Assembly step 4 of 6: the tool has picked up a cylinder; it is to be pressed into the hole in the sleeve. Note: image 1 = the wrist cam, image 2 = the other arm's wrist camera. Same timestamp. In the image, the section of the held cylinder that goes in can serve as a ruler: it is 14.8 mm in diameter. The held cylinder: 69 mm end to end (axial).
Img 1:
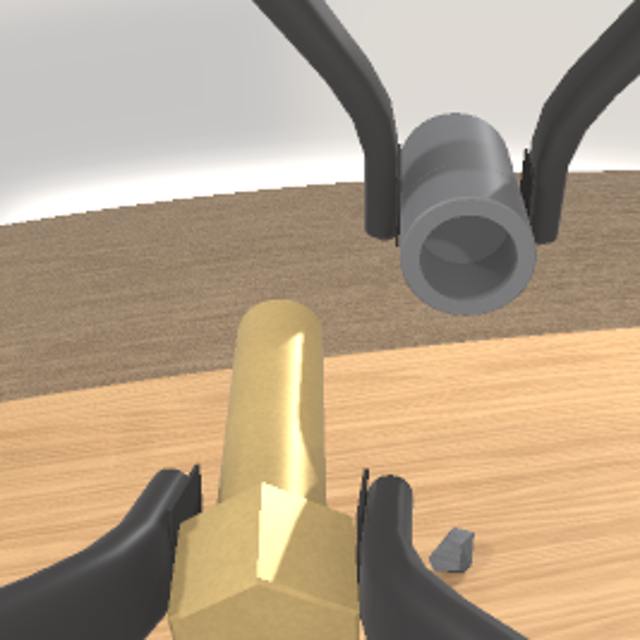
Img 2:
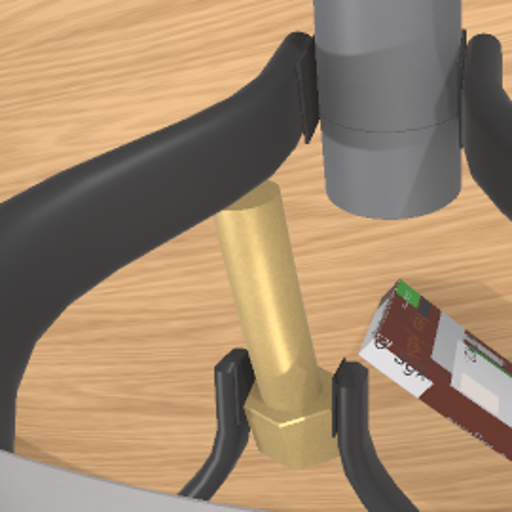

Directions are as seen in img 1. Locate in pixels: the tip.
(280, 336)
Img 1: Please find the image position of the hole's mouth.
(468, 259)
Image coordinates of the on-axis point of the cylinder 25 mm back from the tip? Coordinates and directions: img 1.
(275, 423)
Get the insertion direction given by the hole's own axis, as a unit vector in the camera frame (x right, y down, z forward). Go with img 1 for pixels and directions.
[-0.01, -0.69, 0.72]
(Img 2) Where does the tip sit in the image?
(244, 194)
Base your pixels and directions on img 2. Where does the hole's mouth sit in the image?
(393, 187)
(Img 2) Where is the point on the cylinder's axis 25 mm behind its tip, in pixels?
(267, 296)
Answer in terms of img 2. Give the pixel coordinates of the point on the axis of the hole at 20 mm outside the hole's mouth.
(398, 280)
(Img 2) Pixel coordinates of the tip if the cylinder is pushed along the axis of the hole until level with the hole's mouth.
(239, 154)
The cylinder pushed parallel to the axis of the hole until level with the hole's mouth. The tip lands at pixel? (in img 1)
(285, 310)
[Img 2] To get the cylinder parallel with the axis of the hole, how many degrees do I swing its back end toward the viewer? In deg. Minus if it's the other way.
-2
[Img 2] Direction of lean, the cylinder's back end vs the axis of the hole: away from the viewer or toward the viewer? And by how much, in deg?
2° toward
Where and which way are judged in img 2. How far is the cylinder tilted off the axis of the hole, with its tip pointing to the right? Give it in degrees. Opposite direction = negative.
-4
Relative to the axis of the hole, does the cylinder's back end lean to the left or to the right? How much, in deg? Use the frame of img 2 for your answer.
4° right
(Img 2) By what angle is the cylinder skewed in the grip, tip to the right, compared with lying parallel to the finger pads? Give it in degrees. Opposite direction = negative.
-6
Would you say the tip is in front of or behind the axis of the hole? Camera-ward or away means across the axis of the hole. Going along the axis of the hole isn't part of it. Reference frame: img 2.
behind
